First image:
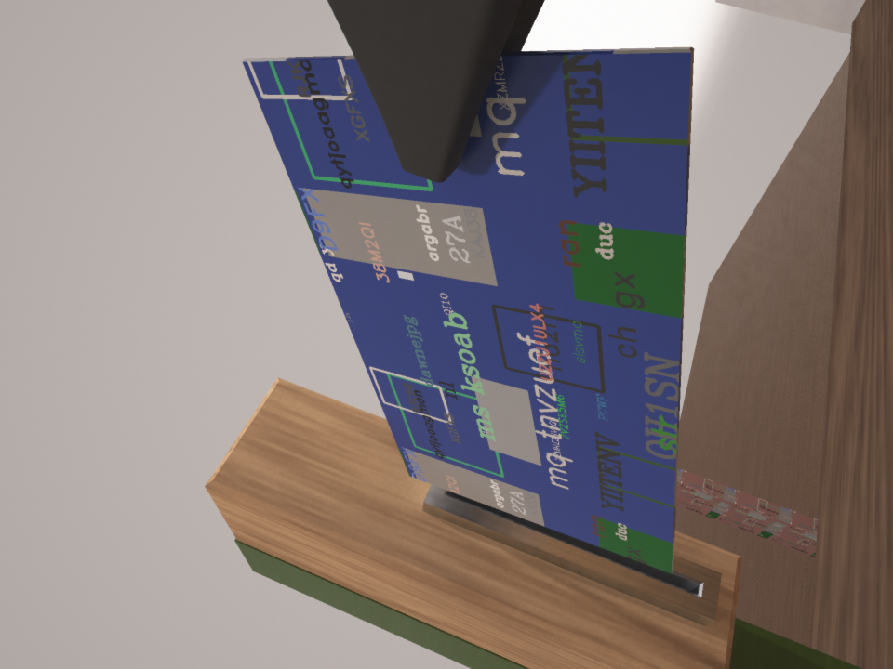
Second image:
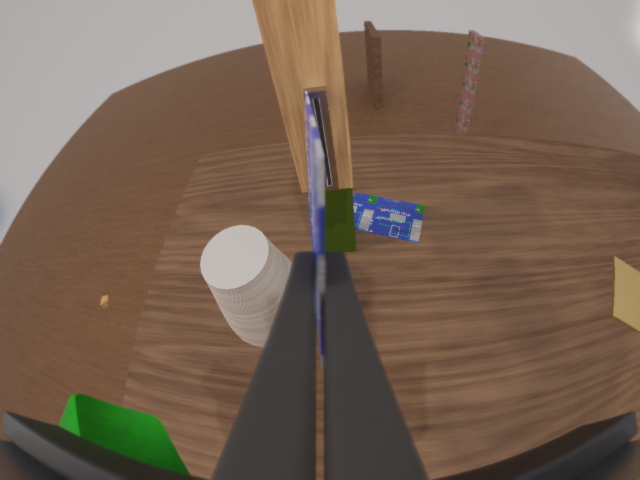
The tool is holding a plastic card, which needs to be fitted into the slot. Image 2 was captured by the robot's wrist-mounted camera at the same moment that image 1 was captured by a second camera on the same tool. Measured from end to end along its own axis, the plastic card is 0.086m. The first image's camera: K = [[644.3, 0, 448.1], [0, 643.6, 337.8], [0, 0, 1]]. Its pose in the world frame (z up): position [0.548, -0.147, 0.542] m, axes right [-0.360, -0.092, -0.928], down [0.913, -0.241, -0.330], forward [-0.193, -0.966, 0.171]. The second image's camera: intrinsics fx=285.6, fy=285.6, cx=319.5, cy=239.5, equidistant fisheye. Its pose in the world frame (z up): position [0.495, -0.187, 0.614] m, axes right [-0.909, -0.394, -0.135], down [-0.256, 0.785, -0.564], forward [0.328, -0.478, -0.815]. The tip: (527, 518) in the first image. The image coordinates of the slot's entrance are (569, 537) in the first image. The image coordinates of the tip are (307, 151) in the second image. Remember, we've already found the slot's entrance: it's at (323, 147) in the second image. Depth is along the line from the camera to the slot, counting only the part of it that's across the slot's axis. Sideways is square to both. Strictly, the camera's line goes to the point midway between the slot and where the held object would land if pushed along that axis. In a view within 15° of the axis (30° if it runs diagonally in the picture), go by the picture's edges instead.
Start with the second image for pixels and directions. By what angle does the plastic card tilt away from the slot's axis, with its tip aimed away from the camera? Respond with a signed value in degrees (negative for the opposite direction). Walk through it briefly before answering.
Tip at (307, 151)
50 mm back along its center line: (312, 205)
If it were straight, that would be at (304, 246)
The difference has a component of 33.2 px nearer to the camera
At about 1.98 px/mm, that's 33.2 / 1.98 = 16.8 mm
Its back end leans asin(16.8 / 50) = 20° that way, so its tip points further from the camera
Answer: 20
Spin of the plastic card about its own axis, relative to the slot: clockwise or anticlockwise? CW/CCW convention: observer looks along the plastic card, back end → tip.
clockwise
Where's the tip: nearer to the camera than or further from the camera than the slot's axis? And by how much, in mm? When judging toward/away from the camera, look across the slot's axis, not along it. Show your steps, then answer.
The second image: tip at (307, 151), slot at (323, 147)
The first image: tip at (527, 518), slot at (569, 537)
Let g be the gap along the axis, d the offset away from the second image's camera, and s the offset to the right in the second image
s ≈ -7.5 mm
In the second image it looks 1.6 mm out along the axis: 0.6 g + 0.8 d + 0.03 s = 1.6
In the first image it looks -8.3 mm across the axis (right is positive): 0.99 d - 0.11 s = -8.3
Solving: g = 15.3 mm, d = -9.2 mm
Answer: nearer, 9.2 mm
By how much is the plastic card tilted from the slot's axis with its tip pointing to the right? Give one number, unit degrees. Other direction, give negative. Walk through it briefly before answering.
Tip at (307, 151)
50 mm back along its center line: (312, 205)
If it were straight, that would be at (304, 246)
The difference has a component of 9.3 px to the right
At about 3.26 px/mm, that's 9.3 / 3.26 = 2.9 mm
Its back end leans asin(2.9 / 50) = 3° that way, so its tip points to the left
Answer: -3
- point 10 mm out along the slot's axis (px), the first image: (580, 519)
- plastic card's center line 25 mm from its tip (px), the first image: (508, 433)
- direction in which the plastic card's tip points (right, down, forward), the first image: [0.20, 0.74, 0.64]
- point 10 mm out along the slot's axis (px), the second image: (324, 159)
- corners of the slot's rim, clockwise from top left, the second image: (313, 100), (318, 99), (331, 185), (327, 185)
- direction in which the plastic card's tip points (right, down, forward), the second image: [-0.07, -0.58, 0.81]
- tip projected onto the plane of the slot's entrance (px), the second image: (308, 132)
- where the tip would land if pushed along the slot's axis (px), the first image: (515, 545)
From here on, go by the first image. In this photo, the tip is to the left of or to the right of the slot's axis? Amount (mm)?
left, 8.9 mm
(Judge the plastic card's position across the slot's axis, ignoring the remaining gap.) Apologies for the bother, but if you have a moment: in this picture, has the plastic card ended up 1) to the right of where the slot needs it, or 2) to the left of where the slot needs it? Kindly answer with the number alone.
2
